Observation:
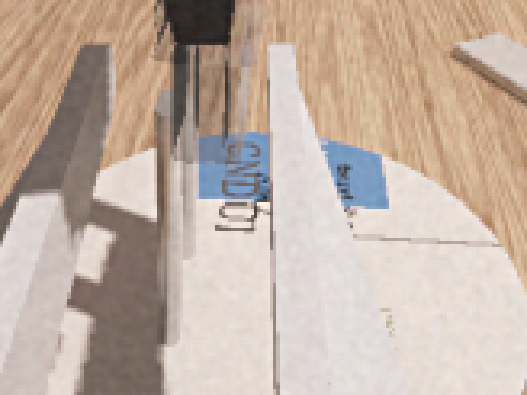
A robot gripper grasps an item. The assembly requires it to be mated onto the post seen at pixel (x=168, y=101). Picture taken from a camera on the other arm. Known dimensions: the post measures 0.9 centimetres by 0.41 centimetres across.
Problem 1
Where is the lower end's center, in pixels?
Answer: (211, 136)
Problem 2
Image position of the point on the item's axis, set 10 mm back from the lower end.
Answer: (212, 77)
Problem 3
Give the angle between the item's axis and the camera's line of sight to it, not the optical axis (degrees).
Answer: 58.5°
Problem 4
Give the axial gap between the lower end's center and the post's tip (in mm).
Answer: 9.1 mm
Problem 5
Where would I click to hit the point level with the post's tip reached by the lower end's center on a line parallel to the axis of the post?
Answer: (211, 187)
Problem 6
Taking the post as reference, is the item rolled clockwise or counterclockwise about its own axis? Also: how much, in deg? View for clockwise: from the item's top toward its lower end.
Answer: Clockwise, 2.2°
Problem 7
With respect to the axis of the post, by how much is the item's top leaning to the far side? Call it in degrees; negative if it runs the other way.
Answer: +2.1
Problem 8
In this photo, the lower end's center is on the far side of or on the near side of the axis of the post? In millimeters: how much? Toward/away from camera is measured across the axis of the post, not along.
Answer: Near side, 25.1 mm
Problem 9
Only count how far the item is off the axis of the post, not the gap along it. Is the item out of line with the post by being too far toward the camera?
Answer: Yes
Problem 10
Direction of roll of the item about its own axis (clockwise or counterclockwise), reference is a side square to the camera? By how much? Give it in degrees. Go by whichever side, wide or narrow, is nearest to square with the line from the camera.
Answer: Clockwise, 7.6°
